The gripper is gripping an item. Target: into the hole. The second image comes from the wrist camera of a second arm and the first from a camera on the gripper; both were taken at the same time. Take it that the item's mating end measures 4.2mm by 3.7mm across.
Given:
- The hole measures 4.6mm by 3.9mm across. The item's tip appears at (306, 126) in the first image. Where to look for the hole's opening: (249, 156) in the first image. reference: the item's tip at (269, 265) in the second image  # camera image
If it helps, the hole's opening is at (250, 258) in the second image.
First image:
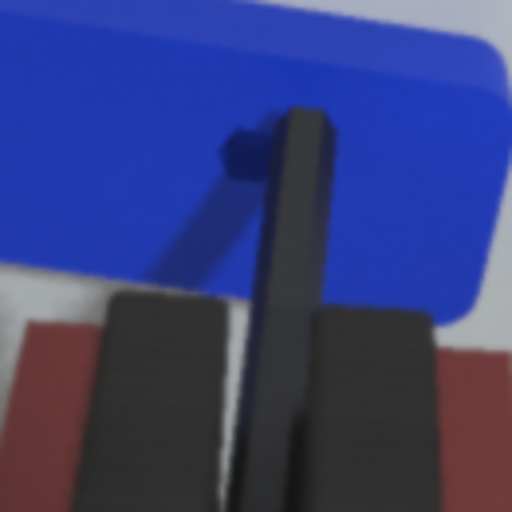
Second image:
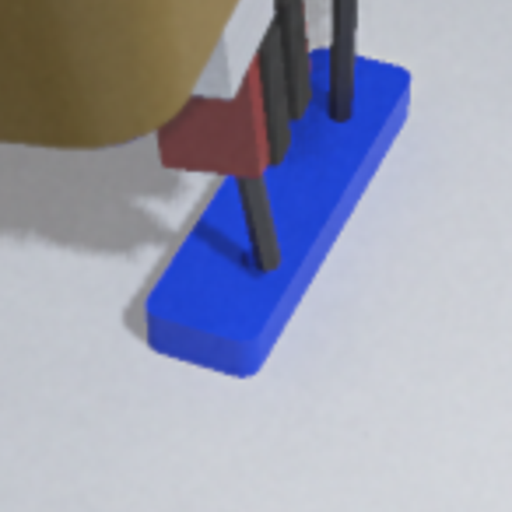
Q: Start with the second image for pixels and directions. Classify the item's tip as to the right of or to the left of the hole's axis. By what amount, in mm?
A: Right, 2.8 mm

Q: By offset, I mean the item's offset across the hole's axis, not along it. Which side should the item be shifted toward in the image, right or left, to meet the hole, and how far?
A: Left, 2.8 mm

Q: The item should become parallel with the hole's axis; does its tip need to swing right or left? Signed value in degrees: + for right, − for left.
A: -10

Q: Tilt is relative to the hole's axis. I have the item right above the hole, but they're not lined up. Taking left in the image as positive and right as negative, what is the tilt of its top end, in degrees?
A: 10°

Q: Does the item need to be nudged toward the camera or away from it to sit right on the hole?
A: Away from it

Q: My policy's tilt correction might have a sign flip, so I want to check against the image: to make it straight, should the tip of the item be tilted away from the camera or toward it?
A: The tip should be tilted away from the camera.

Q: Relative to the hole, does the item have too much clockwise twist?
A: No.
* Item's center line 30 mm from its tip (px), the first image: (264, 490)
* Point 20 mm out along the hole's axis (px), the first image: (236, 324)
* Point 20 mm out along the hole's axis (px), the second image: (250, 159)
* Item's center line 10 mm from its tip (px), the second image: (257, 212)
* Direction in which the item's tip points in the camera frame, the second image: [0.18, 0.70, 0.69]
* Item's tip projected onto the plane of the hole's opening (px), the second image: (268, 279)
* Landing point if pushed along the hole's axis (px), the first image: (306, 106)
